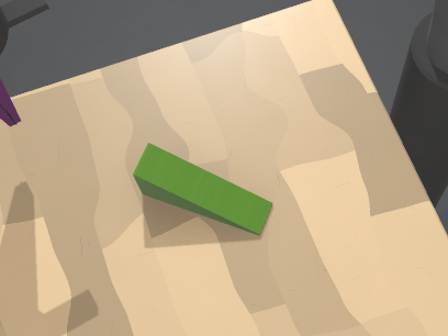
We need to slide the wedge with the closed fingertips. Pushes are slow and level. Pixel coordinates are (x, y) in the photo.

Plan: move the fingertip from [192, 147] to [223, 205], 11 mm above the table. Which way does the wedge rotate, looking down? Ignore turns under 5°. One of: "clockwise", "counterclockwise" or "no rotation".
clockwise
